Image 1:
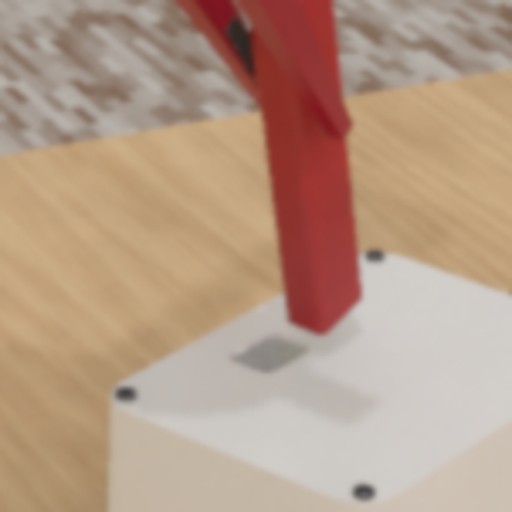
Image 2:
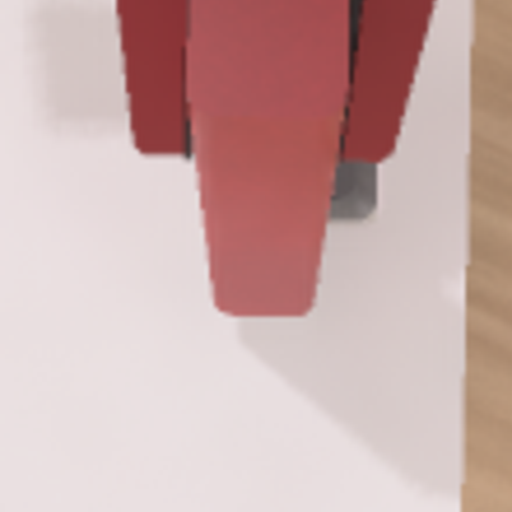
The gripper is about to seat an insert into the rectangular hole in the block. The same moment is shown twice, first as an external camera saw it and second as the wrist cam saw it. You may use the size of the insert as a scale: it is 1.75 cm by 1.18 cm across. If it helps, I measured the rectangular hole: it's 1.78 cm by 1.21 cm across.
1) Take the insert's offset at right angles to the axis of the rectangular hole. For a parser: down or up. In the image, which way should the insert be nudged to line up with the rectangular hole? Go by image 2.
up
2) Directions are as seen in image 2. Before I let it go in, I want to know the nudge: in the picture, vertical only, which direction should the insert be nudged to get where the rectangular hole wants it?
Up
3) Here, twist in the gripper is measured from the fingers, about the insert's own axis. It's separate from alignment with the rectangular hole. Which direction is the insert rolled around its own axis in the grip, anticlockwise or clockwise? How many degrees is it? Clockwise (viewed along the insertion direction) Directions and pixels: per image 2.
0 degrees
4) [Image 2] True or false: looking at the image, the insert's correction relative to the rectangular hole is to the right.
True
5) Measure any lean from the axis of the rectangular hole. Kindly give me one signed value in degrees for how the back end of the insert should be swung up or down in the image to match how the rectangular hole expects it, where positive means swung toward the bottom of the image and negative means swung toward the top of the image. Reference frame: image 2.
+17°
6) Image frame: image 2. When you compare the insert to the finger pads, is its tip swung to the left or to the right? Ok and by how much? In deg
2 degrees right
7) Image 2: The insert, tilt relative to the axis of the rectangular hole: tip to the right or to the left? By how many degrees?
2 degrees right
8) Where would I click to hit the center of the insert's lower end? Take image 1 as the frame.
[325, 308]
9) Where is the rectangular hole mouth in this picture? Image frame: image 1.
[270, 352]
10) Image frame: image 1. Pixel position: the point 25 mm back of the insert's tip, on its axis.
[315, 226]
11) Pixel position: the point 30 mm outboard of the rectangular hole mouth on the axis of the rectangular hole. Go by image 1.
[276, 236]
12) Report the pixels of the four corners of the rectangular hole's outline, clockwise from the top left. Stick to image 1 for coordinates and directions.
[227, 357], [272, 331], [313, 347], [268, 373]
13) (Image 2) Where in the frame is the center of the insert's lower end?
[265, 241]
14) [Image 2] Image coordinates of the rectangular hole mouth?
[327, 146]
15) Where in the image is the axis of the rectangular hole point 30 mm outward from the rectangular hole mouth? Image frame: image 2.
[345, 162]
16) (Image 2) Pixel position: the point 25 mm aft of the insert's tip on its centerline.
[265, 194]
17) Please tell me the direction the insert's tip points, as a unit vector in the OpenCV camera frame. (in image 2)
[0.08, 0.24, 0.97]
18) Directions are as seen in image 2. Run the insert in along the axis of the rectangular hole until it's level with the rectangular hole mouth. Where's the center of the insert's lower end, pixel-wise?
[262, 233]
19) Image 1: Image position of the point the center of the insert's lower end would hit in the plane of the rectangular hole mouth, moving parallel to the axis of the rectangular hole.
[322, 346]
